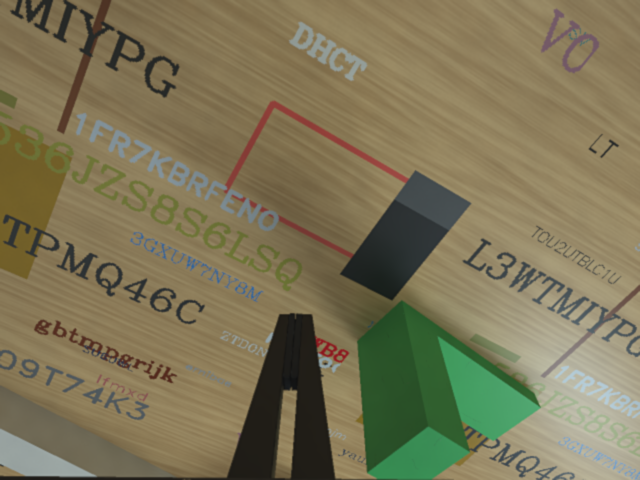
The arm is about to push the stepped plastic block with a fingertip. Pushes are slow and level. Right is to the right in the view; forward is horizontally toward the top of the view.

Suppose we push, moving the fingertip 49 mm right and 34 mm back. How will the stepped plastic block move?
It slides, and turns clockwise by about 20° (seen from above).

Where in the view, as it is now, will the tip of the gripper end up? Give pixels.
[436, 396]

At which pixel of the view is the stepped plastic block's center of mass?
[426, 386]

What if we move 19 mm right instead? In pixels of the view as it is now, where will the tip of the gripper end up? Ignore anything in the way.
[356, 319]

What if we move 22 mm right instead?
[363, 320]
